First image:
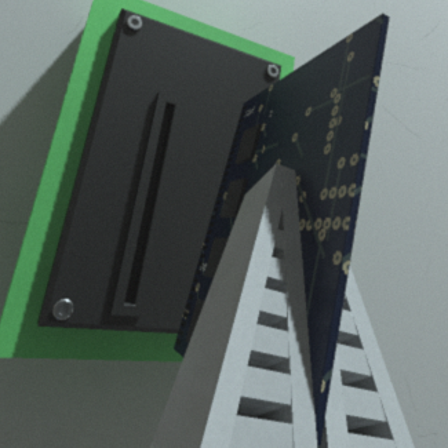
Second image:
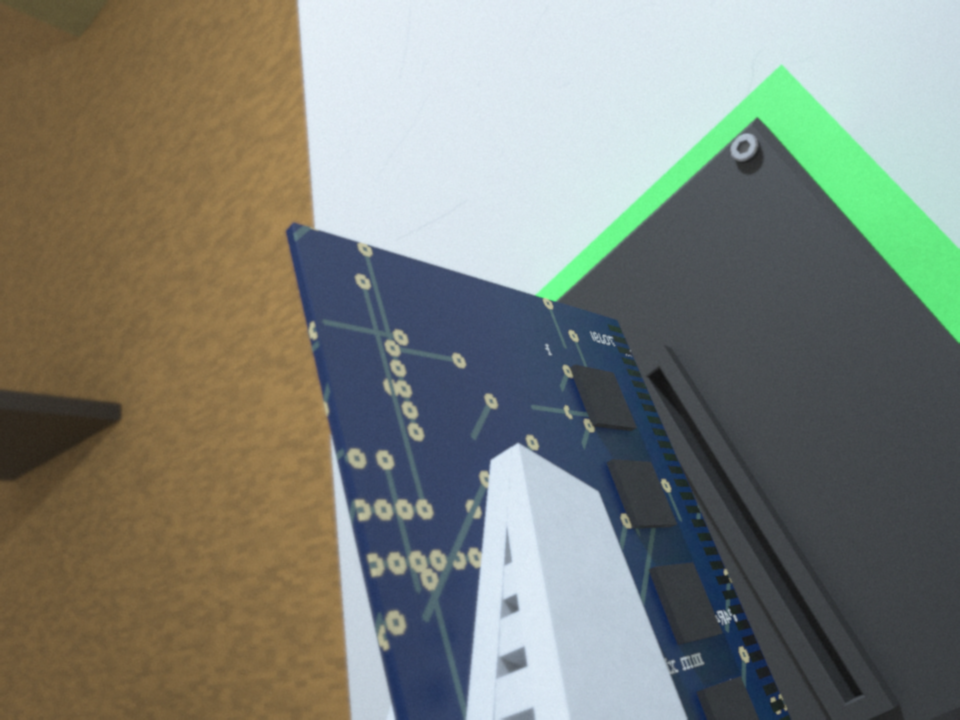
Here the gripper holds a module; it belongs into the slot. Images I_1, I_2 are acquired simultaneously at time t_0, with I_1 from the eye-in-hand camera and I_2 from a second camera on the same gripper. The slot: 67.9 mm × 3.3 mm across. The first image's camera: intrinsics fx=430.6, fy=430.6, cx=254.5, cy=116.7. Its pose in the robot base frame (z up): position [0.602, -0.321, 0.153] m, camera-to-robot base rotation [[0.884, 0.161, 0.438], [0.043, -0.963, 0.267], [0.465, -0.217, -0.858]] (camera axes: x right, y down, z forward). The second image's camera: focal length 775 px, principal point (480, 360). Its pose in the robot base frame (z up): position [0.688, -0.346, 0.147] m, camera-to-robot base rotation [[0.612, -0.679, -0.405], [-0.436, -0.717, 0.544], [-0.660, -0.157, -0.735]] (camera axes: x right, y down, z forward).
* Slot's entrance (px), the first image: (151, 196)
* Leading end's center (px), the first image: (214, 214)
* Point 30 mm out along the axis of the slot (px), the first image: (179, 190)
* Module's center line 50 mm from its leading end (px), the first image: (318, 203)
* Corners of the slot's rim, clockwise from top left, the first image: (166, 102), (175, 104), (134, 304), (124, 303)
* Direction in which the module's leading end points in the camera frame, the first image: [-0.43, 0.23, 0.87]
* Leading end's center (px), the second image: (698, 517)
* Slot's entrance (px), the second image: (741, 516)
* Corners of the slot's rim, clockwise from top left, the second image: (646, 376), (658, 367), (862, 695), (844, 703)
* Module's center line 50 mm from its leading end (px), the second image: (442, 523)
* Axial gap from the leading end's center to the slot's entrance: 38.0 mm
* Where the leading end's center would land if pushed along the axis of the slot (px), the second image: (795, 519)
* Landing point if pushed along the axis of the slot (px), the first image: (172, 216)
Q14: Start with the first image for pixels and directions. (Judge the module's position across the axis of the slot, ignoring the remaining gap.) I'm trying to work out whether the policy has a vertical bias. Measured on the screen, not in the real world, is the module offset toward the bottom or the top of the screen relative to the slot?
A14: Bottom
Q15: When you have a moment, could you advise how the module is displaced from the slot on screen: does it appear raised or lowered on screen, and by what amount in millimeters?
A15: Lowered, 7.6 mm
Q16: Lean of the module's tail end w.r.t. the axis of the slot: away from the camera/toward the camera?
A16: Toward
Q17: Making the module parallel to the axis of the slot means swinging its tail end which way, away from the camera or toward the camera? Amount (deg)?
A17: Away, 2.3°
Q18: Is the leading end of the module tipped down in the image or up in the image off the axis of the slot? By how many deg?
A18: Down, 1.0°
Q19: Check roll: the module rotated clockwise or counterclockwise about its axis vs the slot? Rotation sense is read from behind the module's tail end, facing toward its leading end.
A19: Clockwise
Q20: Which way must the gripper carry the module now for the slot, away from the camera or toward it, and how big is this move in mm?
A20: Toward the camera, 6.3 mm.
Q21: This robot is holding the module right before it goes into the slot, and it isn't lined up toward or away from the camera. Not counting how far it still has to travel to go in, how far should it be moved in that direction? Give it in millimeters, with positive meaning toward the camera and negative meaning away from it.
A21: +6.3 mm
